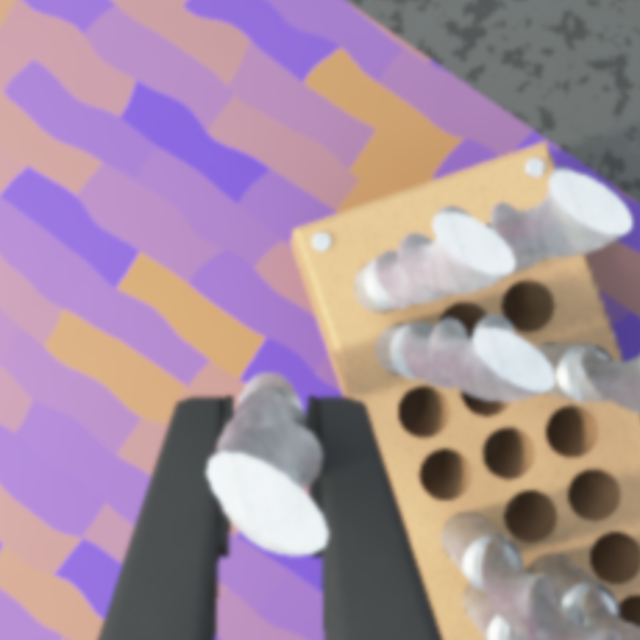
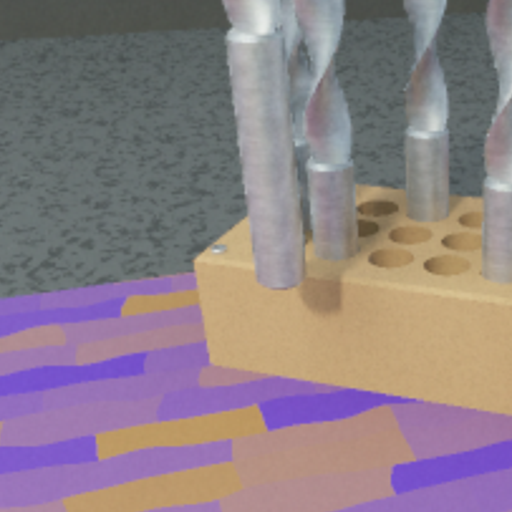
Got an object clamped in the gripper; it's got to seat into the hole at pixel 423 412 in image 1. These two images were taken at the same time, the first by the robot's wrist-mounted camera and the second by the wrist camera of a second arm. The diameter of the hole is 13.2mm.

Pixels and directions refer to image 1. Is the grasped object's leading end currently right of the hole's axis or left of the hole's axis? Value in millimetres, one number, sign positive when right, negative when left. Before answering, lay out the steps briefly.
Leading end at [269, 398], hole at [423, 412]
Gap along the axis ≈ 7.1 mm
Pushed straight in, it lands at [269, 396]
Its miss has a component of 154.4 px left
Scale that way ≈ 4.0 px/mm
Offset = 154.4 / 4.0 = 38.6 mm
Answer: -38.6
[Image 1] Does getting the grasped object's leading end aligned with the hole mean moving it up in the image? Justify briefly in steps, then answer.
Leading end at [269, 398], hole at [423, 412]
Gap along the axis ≈ 7.1 mm
Pushed straight in, it lands at [269, 396]
Its miss has a component of 15.2 px up in the image
Scale that way ≈ 3.99 px/mm
Offset = 15.2 / 3.99 = 3.8 mm
Answer: no
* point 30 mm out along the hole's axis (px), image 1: [448, 423]
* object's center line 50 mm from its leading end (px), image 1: [268, 417]
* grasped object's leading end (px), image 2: [282, 281]
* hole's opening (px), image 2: [390, 257]
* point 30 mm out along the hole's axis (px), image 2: [386, 153]
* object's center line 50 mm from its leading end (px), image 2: [259, 78]
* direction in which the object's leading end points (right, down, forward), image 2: [0.01, 0.82, 0.57]
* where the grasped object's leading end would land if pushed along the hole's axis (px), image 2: [284, 305]
